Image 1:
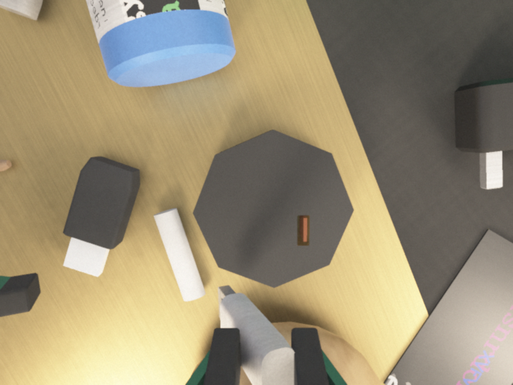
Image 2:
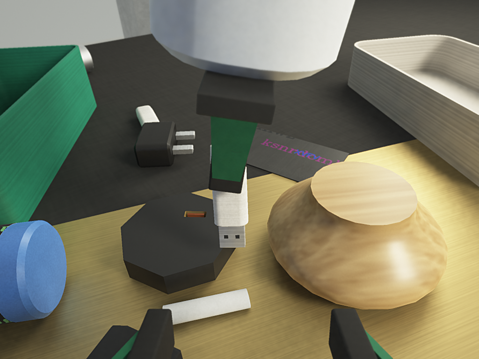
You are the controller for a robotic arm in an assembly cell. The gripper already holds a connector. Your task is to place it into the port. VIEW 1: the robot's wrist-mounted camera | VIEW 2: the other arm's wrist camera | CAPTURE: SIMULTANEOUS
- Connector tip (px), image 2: (232, 245)
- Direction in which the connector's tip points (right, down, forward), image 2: [0.04, 0.96, 0.29]
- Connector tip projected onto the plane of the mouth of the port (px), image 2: (233, 258)
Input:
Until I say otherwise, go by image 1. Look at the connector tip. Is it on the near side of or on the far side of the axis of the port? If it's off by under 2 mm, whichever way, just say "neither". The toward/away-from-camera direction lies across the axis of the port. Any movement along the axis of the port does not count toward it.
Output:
Far side
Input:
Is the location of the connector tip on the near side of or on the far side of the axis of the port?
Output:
Far side
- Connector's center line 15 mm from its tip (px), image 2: (231, 216)
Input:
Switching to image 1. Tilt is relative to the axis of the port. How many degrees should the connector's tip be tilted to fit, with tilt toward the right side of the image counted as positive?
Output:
20°
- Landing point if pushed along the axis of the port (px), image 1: (225, 290)
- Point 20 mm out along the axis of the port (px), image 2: (191, 186)
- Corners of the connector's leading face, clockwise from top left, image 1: (217, 286), (229, 284), (230, 314), (218, 317)
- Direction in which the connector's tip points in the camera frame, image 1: [-0.37, -0.10, 0.92]
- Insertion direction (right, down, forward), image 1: [-0.03, -0.16, 0.99]
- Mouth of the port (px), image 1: (303, 230)
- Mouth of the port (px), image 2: (195, 214)
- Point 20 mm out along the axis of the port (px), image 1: (312, 246)
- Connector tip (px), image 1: (224, 300)
